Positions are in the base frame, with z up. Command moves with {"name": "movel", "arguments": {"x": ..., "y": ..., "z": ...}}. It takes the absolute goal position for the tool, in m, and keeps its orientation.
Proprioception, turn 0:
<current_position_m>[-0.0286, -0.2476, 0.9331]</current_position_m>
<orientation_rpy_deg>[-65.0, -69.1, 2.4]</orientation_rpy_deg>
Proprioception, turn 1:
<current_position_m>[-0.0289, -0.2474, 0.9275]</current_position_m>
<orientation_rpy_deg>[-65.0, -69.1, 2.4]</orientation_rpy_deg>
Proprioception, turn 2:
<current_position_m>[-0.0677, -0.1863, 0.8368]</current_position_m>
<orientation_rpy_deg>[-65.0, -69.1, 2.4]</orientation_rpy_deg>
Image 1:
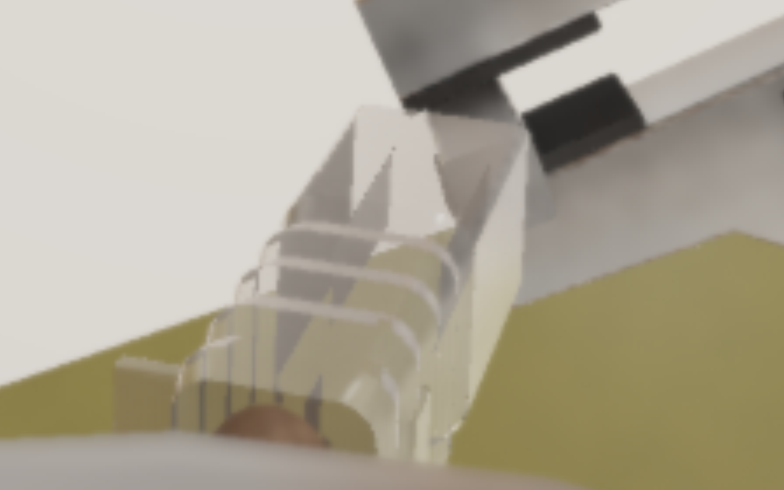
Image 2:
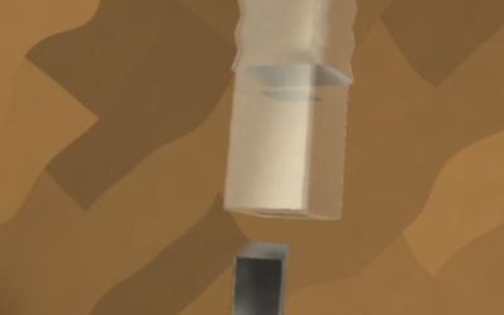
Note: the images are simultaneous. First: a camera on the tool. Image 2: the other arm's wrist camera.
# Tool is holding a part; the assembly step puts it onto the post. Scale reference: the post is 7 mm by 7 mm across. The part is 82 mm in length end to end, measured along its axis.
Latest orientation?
[-65.0, -69.1, 2.4]
